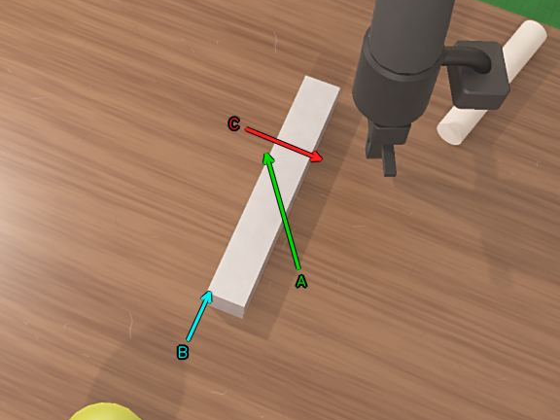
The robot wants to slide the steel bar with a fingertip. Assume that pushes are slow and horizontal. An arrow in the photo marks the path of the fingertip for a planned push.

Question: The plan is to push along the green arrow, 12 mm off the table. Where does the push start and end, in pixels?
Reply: From (298, 268) to (266, 154)

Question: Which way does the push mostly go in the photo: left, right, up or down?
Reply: up

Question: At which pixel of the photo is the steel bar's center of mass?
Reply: (275, 192)

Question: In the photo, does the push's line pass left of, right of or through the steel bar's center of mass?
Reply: Through it

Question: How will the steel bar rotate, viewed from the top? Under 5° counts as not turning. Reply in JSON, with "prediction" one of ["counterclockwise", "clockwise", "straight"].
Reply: {"prediction": "straight"}
